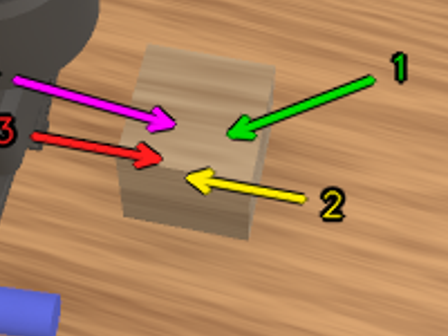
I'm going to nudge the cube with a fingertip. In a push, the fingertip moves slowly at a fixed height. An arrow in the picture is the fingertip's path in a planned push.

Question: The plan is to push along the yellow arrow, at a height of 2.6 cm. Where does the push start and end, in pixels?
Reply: From (302, 199) to (190, 178)

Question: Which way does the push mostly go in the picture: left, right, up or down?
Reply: left

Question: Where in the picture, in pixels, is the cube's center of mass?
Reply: (198, 142)

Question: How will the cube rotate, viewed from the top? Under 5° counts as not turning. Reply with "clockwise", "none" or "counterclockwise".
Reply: clockwise
